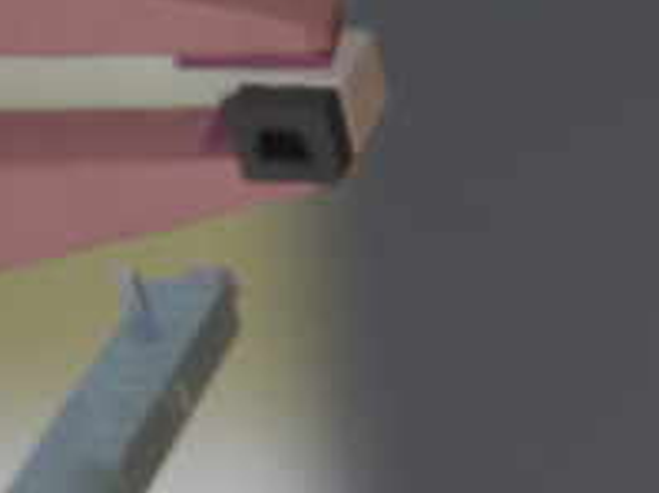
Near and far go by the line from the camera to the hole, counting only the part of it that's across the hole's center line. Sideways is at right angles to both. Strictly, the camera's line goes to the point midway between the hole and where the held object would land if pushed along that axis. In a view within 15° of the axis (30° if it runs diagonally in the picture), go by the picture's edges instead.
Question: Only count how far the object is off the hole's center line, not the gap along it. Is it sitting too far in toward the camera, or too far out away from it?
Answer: Too far out away from it
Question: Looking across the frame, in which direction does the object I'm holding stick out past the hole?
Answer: To the right.
